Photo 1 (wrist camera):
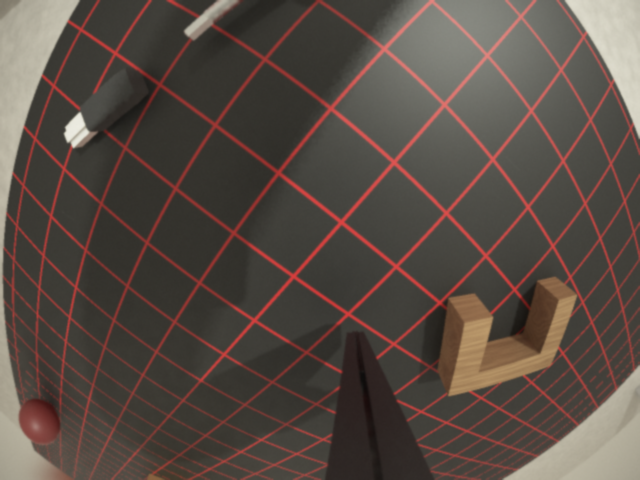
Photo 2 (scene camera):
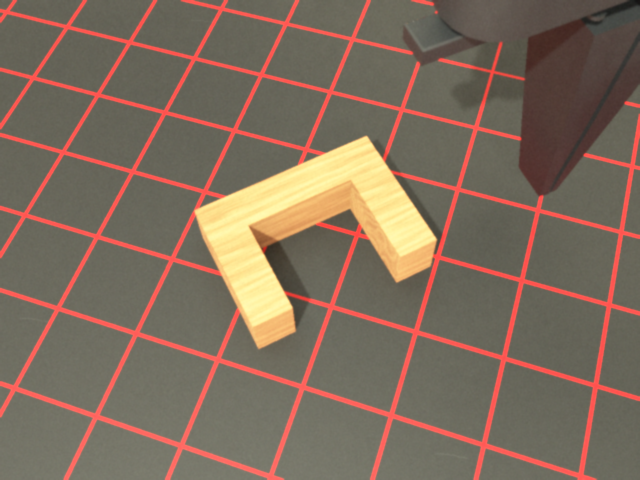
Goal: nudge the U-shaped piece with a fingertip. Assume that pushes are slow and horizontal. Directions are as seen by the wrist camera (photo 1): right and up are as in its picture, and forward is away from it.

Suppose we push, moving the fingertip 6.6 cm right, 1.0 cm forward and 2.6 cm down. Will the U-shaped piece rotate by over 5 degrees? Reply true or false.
true

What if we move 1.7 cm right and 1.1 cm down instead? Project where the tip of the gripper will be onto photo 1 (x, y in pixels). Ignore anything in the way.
(391, 363)

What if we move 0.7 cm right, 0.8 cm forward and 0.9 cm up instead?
(367, 318)

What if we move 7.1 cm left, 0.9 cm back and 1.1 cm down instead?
(194, 366)

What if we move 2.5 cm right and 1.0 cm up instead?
(410, 318)

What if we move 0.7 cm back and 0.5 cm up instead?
(357, 337)

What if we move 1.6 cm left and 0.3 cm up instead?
(318, 337)
